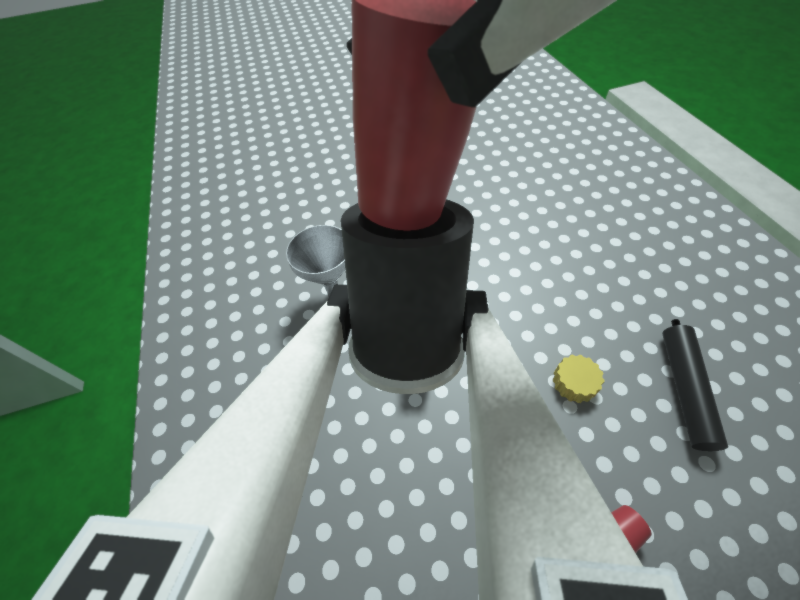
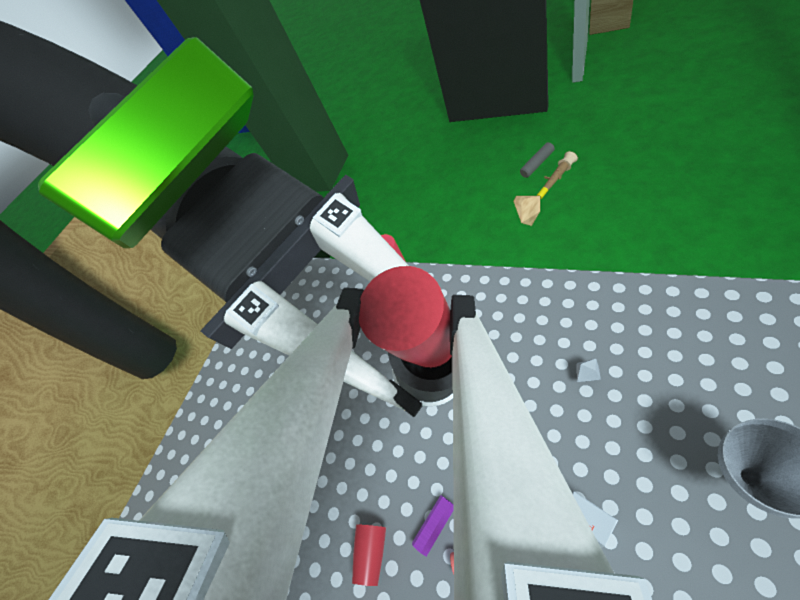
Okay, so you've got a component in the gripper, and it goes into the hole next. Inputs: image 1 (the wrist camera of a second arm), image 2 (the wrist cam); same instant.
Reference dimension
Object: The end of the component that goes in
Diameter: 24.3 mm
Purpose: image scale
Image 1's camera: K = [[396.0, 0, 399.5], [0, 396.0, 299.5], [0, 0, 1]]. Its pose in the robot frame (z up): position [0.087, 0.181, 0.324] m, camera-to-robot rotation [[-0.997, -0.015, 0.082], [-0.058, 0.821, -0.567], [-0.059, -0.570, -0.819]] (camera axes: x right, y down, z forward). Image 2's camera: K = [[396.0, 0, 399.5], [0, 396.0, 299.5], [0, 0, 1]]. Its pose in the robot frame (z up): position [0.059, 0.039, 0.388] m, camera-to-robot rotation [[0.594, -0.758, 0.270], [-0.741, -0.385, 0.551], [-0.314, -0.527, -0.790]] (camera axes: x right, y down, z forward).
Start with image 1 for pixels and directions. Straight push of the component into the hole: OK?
No. Swing the component's tail end 7° to the left and 12° further from the camera, pivoting on its tip. Shift the component 2 mm to the right and 1 mm further from the camera. Then slide it straight in.
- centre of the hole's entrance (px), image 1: [407, 217]
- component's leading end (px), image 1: [400, 204]
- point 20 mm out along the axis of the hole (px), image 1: [407, 132]
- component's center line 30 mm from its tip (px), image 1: [418, 68]
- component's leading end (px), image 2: [430, 340]
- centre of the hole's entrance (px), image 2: [430, 347]
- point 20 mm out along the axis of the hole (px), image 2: [431, 334]
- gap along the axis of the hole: 4 mm
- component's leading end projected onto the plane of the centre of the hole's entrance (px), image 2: [430, 342]
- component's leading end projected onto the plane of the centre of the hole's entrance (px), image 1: [400, 219]

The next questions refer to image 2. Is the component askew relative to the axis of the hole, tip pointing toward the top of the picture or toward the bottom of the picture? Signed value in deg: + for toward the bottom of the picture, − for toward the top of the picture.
0

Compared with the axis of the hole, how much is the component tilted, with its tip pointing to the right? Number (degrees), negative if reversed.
14
